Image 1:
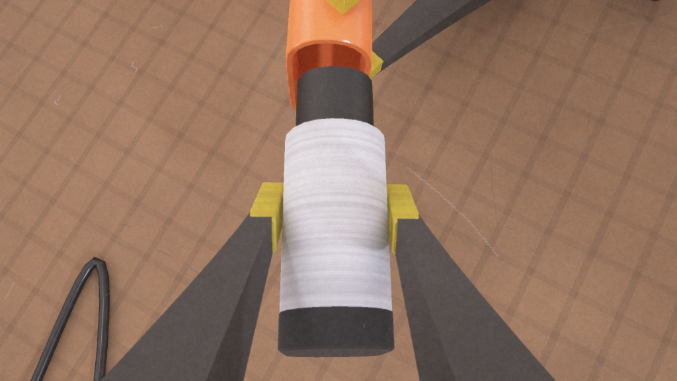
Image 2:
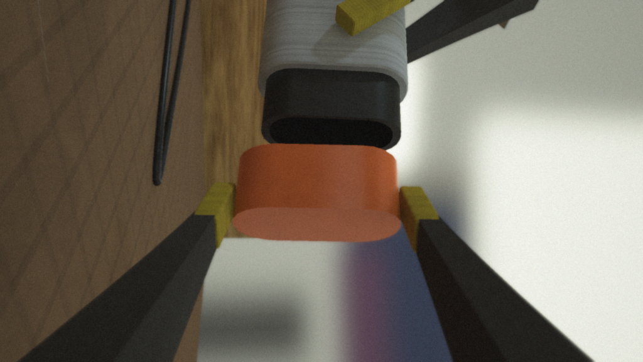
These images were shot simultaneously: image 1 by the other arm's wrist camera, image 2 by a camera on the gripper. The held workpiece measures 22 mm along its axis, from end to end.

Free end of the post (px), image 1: (333, 107)
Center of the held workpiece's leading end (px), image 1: (328, 85)
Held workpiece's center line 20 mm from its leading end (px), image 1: (329, 37)
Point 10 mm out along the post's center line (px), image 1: (333, 82)
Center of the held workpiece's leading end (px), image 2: (318, 165)
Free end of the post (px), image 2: (331, 135)
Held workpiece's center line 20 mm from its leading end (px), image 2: (317, 220)
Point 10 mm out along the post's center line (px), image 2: (330, 160)
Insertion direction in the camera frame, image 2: [0.03, -0.90, 0.43]
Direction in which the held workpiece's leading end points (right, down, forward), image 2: [0.01, -0.89, 0.46]
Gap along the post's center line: 11.3 mm
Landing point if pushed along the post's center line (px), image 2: (319, 137)
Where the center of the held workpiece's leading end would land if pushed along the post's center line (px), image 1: (328, 113)

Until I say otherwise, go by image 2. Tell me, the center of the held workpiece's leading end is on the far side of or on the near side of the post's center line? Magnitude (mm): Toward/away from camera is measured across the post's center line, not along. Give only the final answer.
Far side, 1.8 mm

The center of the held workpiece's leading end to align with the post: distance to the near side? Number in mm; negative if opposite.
1.8

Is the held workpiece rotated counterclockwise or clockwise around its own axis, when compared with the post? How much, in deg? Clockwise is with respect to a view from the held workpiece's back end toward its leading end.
0°

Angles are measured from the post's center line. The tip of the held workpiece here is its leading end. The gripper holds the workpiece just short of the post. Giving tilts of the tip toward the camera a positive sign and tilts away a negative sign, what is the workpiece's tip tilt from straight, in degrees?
-2°

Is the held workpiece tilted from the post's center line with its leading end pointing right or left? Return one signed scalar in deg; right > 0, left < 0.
-1
